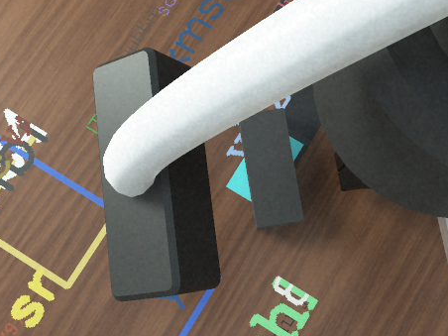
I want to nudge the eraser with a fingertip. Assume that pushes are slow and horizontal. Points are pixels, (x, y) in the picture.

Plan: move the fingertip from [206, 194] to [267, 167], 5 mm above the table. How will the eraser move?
It slides along with almost no turn.

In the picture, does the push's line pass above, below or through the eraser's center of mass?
Through it

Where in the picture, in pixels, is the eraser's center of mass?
[270, 168]

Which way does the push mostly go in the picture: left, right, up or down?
right
